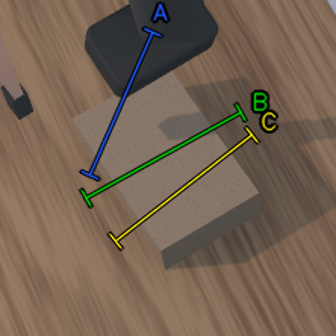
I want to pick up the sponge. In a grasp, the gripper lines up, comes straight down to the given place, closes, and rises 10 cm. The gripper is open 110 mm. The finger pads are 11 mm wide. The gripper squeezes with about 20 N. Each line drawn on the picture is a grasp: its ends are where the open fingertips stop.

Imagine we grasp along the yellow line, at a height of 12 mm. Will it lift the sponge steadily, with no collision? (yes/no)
yes
